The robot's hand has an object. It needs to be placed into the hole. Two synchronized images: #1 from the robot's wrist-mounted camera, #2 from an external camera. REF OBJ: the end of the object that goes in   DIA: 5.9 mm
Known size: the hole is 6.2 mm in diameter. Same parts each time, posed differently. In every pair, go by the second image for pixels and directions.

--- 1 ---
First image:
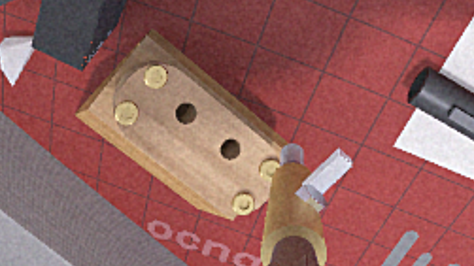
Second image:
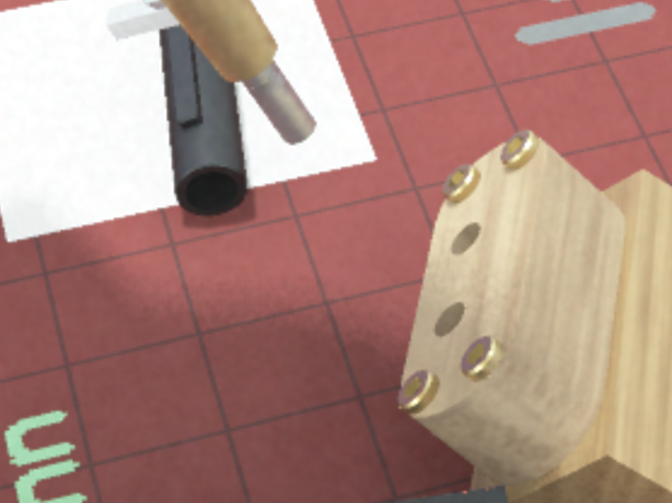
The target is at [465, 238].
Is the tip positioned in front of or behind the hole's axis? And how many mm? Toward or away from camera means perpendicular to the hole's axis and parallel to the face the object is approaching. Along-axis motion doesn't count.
behind, 10 mm
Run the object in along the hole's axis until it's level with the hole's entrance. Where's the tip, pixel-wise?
[428, 239]
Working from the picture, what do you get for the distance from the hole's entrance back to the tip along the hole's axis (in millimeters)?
29 mm

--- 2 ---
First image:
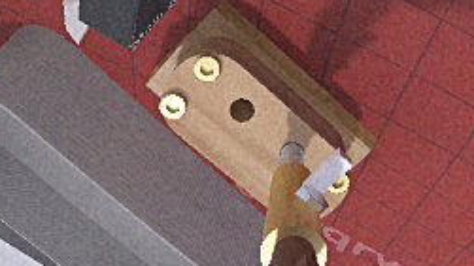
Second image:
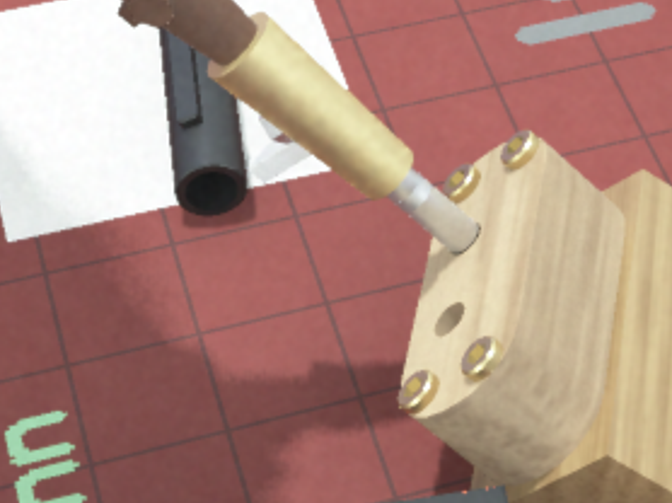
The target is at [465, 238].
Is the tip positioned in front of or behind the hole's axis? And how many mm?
0 mm
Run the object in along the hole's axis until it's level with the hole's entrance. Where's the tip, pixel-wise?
[465, 238]
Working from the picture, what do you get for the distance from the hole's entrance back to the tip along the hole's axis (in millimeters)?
0 mm

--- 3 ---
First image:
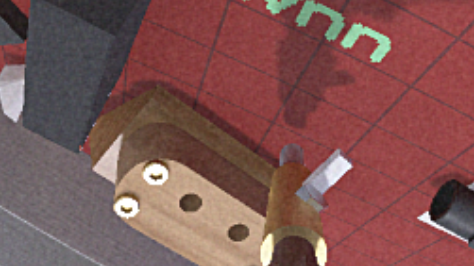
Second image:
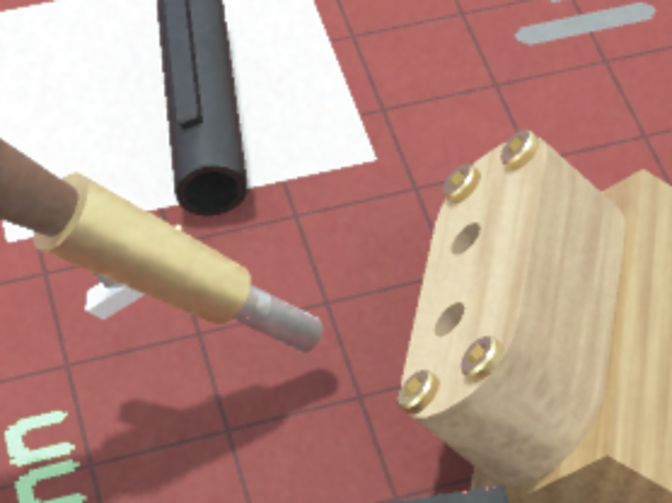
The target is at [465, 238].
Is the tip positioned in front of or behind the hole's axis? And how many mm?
behind, 13 mm
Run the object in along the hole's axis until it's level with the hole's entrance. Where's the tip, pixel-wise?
[326, 348]
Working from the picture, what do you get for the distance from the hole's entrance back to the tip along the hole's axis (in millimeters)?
4 mm
